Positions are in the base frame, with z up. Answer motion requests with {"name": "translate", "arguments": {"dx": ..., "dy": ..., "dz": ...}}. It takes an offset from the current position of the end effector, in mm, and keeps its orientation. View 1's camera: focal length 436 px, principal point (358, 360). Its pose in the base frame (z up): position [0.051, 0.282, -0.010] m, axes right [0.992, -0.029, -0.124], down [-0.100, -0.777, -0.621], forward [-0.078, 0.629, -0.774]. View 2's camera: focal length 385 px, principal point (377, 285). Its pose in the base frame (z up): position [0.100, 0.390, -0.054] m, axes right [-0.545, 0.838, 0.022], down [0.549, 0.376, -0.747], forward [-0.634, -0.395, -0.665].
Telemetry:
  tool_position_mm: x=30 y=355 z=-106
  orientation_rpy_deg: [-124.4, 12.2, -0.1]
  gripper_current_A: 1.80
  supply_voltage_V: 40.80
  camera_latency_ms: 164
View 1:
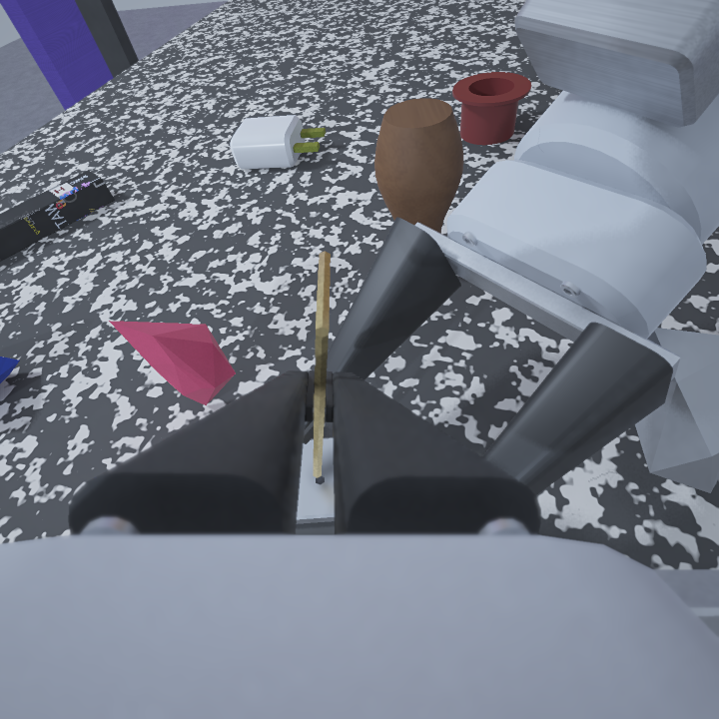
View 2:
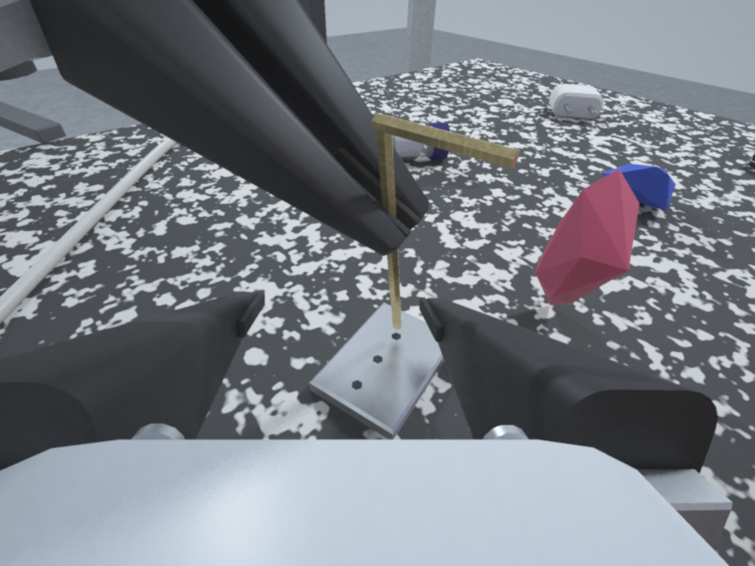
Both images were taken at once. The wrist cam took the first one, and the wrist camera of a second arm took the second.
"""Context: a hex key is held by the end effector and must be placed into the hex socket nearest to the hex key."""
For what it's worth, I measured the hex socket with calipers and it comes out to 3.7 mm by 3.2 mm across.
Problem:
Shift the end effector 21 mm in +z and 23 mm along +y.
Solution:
{"name": "translate", "arguments": {"dx": 0, "dy": 23, "dz": 21}}

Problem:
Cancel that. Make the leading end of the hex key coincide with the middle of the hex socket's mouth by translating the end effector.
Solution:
{"name": "translate", "arguments": {"dx": 0, "dy": 0, "dz": -5}}
